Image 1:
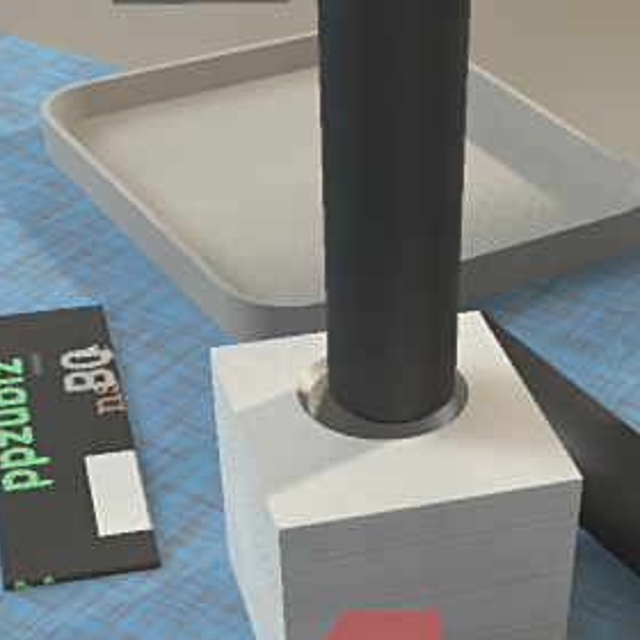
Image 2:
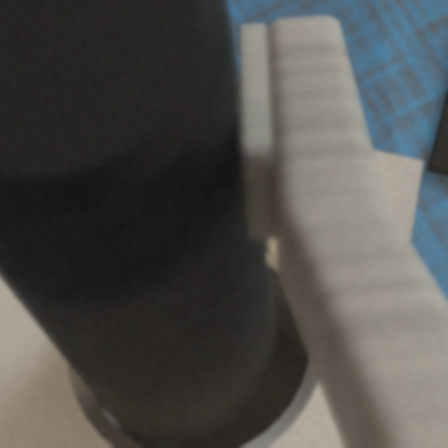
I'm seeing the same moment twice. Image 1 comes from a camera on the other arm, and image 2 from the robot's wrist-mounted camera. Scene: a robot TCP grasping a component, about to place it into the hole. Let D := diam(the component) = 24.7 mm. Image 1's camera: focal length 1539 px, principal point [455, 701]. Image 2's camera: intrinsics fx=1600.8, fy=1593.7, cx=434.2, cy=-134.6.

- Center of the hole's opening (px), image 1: [383, 390]
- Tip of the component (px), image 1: [391, 393]
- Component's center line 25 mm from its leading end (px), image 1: [392, 277]
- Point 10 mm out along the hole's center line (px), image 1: [383, 345]
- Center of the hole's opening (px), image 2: [197, 336]
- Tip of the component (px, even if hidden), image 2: [181, 342]
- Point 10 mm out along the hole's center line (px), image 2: [191, 319]
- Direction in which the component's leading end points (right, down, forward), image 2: [-0.06, 0.46, 0.89]
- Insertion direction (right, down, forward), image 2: [-0.06, 0.46, 0.88]
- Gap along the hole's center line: 0.2 mm
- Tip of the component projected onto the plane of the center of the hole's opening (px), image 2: [181, 342]
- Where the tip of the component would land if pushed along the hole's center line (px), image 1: [391, 394]
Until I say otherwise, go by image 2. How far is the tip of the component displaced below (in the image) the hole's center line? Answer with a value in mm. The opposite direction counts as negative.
0.8
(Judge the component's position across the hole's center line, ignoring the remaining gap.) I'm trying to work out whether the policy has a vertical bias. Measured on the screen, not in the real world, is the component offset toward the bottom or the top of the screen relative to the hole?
Bottom
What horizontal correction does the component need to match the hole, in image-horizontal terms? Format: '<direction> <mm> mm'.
right 2.0 mm
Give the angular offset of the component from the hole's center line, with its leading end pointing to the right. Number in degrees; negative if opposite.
0.0
